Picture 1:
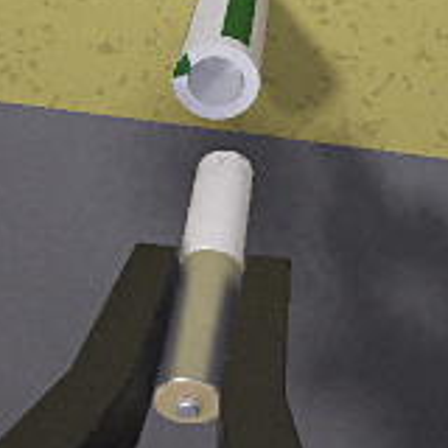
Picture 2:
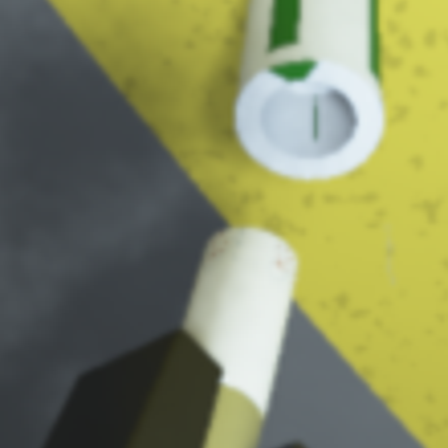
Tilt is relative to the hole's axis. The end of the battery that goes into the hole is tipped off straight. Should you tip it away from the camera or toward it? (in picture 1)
away

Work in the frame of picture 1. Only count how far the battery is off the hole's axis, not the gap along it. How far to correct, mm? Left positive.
5.0 mm

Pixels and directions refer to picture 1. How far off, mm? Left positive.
-5.0 mm

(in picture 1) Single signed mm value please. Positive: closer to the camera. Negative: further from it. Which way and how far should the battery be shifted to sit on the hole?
9.8

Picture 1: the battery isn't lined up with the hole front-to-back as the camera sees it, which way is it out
back, away from the camera
